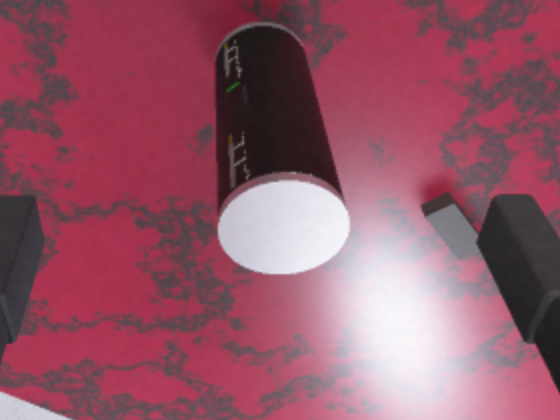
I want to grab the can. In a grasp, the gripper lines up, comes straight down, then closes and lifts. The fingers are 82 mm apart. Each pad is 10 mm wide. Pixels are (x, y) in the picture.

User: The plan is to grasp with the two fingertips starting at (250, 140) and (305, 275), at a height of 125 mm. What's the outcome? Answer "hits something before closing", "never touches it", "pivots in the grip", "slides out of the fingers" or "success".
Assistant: success
